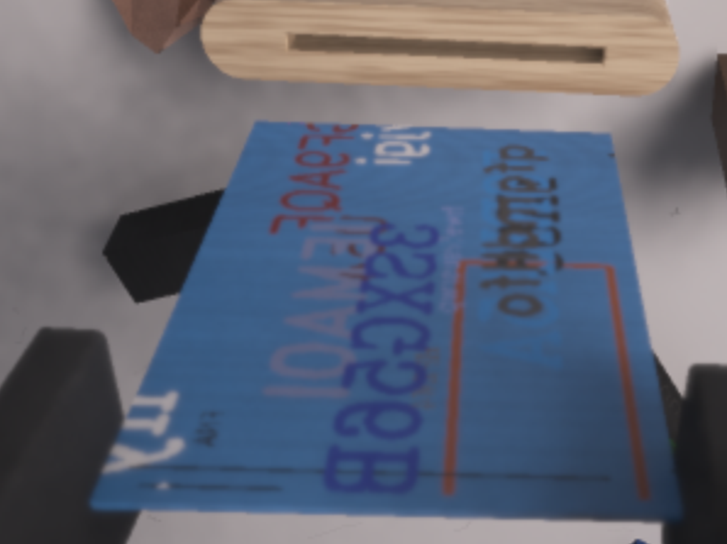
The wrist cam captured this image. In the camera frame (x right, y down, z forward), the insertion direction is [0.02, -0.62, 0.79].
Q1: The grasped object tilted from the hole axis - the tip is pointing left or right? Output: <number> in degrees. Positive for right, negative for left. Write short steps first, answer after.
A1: Tip at [433, 129]
50 mm back along its center line: [413, 304]
If it were straight, that would be at [403, 303]
The difference has a component of 10.3 px right
At about 8.61 px/mm, that's 10.3 / 8.61 = 1.2 mm
Its tail end leans asin(1.2 / 50) = 1° that way, so its tip points left
=> -1
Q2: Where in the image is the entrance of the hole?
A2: [445, 49]
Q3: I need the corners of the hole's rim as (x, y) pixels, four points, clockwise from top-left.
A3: [286, 34], [604, 48], [602, 64], [287, 50]
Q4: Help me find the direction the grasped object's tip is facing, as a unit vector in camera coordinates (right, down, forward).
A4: [0.00, -0.62, 0.78]
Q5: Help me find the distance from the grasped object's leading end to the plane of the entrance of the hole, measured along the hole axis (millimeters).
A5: 34.5 mm
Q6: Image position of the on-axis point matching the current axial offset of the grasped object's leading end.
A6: [431, 128]
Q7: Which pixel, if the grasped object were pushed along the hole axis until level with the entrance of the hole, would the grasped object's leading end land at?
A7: [447, 50]
